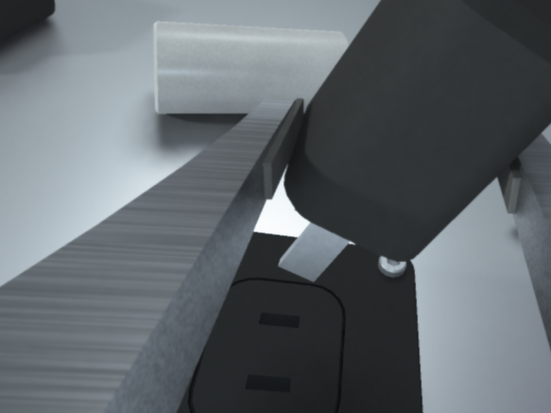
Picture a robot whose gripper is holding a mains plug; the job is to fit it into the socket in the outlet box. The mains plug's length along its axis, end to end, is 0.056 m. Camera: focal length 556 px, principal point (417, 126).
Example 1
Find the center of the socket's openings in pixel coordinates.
(274, 350)

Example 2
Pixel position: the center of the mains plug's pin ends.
(303, 242)

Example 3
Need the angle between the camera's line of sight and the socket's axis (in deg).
32

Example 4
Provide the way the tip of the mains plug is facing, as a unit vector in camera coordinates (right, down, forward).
[-0.57, 0.67, 0.47]

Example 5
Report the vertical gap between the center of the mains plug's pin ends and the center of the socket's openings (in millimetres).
23.2

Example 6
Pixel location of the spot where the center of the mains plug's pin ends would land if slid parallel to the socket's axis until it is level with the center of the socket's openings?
(288, 324)

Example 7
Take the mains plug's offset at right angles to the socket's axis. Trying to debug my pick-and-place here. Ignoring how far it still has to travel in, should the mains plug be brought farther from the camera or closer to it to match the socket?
Closer

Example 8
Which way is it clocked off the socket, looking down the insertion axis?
Clockwise

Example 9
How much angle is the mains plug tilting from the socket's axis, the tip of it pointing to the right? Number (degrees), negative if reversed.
-21

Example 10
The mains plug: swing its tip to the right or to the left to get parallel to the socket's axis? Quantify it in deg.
21° right

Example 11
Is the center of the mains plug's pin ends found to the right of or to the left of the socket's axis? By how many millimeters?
1.7 mm right

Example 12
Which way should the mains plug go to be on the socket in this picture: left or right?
left

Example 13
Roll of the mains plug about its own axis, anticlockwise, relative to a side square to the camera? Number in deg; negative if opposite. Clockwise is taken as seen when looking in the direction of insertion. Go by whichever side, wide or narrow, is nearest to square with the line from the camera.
19

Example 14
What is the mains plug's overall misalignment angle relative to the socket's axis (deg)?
21
